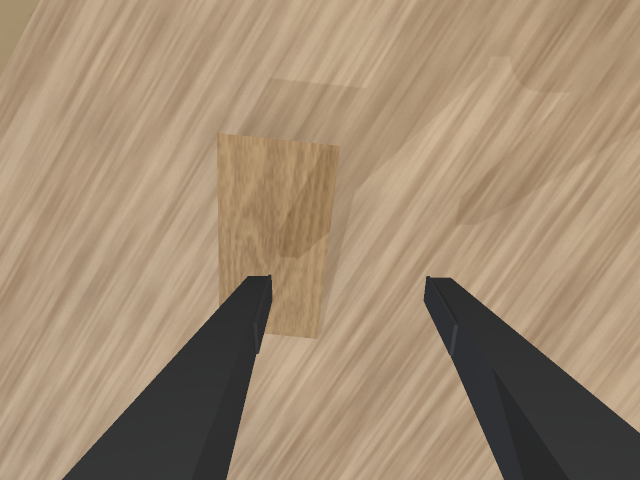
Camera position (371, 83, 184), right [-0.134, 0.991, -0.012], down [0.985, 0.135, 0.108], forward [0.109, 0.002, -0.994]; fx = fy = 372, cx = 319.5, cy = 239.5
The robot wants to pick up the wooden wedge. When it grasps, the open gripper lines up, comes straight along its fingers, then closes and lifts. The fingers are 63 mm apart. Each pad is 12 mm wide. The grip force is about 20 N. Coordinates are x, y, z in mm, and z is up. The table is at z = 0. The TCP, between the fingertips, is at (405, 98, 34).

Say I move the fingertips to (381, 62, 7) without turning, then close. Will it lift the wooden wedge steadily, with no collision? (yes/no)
yes

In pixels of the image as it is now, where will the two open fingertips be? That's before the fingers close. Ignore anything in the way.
(210, 214) and (342, 214)
